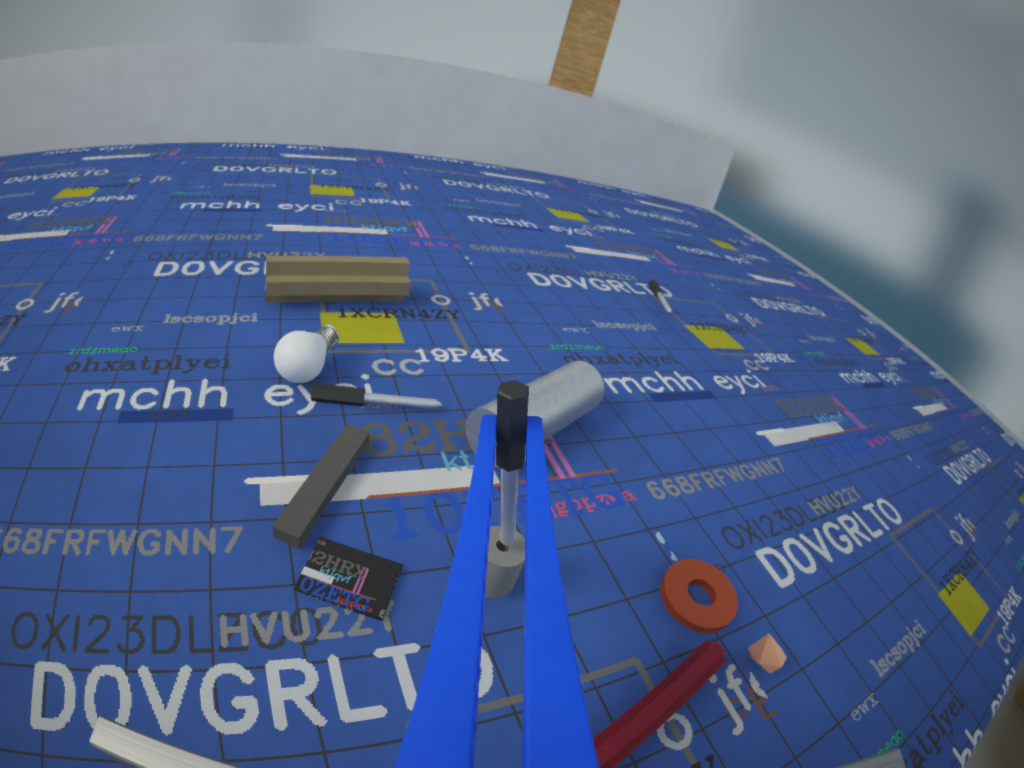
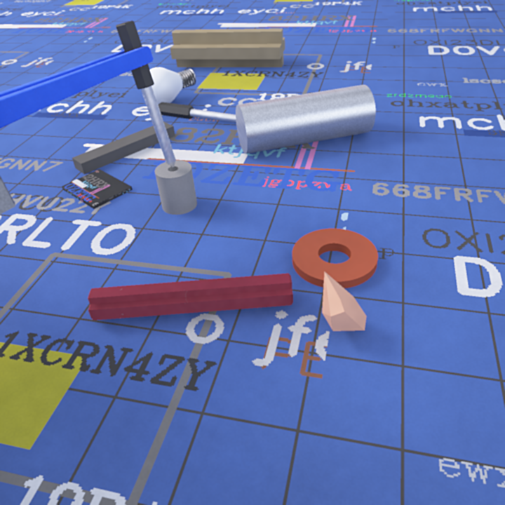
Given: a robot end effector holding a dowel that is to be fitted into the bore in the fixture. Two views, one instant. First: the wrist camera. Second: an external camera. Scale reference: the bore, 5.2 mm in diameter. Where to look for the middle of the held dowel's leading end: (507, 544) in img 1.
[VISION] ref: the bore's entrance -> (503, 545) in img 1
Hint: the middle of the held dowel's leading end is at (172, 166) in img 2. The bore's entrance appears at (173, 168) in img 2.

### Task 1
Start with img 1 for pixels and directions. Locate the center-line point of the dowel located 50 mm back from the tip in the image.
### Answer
(511, 430)
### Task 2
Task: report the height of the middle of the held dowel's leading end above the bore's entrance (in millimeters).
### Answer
1.7 mm
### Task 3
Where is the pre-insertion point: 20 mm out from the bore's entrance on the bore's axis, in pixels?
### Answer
(517, 507)
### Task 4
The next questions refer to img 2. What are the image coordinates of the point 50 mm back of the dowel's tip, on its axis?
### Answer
(136, 57)
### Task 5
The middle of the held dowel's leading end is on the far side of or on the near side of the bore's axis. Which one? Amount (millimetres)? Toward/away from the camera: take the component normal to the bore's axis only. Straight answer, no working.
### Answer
Near side, 1.2 mm
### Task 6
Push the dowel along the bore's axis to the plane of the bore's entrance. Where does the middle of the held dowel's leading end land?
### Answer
(173, 169)
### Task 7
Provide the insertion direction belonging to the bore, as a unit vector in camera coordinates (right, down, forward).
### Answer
[0.06, 0.78, 0.62]
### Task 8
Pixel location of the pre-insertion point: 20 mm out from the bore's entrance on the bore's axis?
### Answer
(165, 129)
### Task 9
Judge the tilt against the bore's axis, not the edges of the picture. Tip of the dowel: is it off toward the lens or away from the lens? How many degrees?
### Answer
Toward the lens, 9°
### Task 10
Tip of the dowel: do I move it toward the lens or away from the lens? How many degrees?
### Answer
Away from the lens, 9°
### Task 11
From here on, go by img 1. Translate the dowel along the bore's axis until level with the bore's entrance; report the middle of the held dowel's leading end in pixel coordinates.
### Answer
(506, 547)
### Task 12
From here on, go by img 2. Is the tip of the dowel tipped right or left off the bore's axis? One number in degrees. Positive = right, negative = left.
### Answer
+8
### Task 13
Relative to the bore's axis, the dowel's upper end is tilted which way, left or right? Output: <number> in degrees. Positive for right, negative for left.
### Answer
-8
